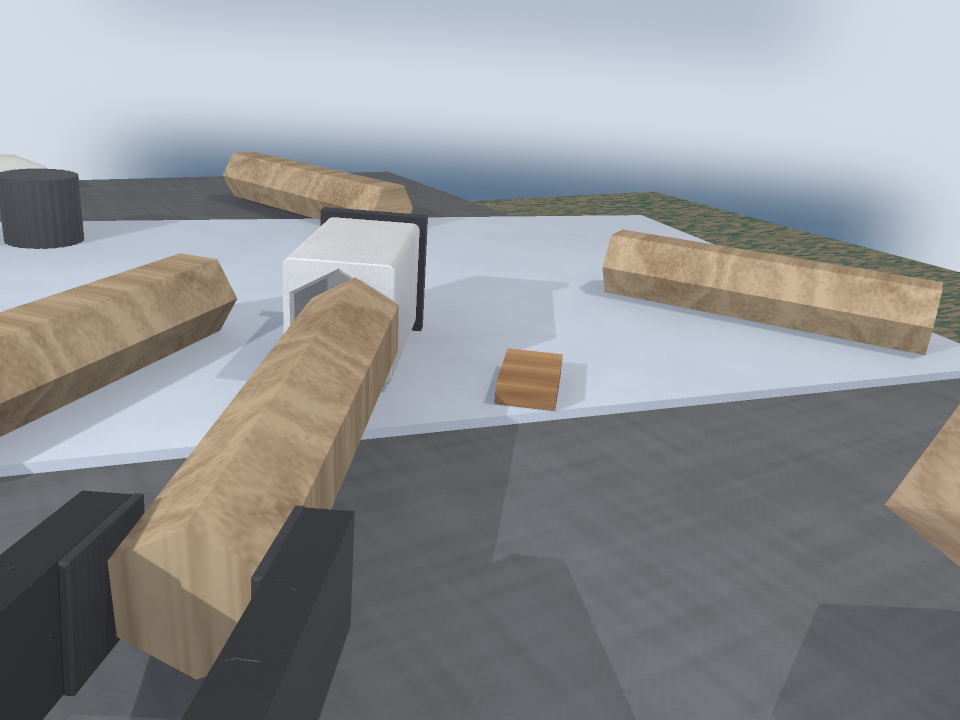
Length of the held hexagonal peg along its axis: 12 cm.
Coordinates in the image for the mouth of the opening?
(338, 323)
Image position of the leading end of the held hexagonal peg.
(355, 325)
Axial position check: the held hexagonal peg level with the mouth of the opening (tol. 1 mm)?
yes
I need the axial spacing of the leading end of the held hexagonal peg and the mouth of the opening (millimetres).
0.7 mm
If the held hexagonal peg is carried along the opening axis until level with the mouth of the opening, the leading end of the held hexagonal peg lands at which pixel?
(355, 324)
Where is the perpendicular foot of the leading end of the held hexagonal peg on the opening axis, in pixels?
(337, 323)
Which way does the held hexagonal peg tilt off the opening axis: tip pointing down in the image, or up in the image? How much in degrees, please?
up, 2°
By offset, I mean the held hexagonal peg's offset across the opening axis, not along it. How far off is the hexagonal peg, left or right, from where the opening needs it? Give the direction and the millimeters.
4.8 mm right
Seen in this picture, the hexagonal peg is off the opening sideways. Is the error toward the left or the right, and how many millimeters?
Toward the right, 4.8 mm
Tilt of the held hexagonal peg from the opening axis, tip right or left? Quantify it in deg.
right, 1°
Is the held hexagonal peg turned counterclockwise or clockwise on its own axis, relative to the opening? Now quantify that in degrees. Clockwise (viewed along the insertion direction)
0°
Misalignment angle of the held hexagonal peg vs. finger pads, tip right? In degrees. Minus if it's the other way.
+2
